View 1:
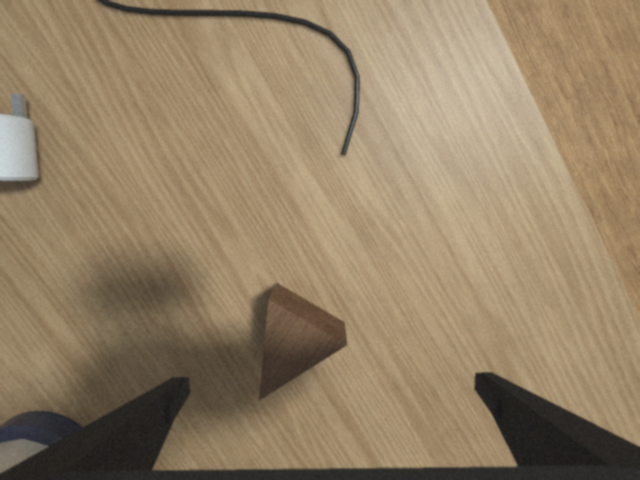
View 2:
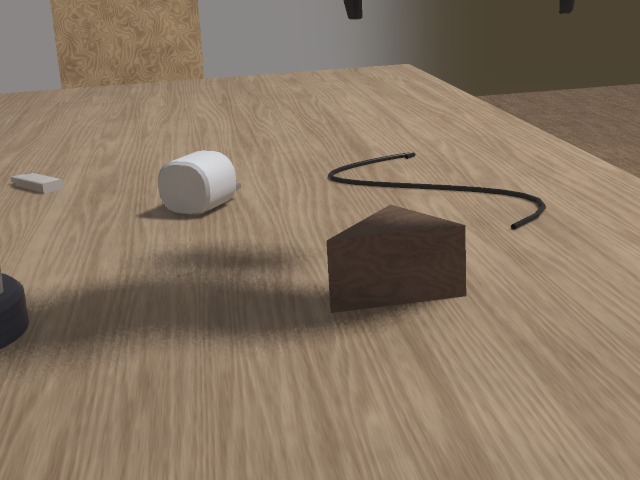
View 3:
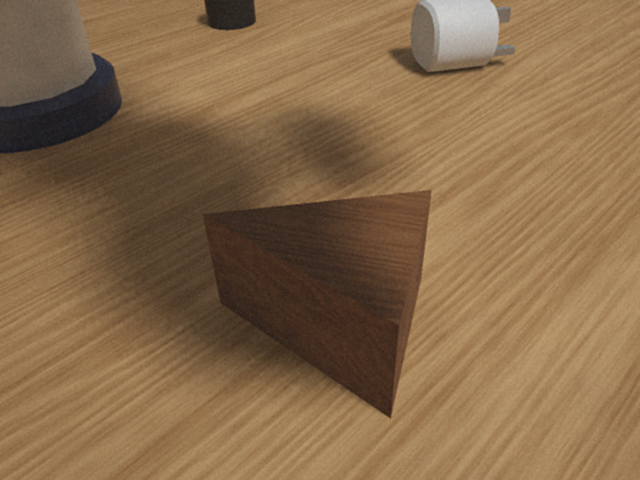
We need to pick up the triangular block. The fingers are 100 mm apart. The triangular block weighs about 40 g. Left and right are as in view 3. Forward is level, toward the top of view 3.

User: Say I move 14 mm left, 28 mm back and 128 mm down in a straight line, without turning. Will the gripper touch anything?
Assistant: Yes
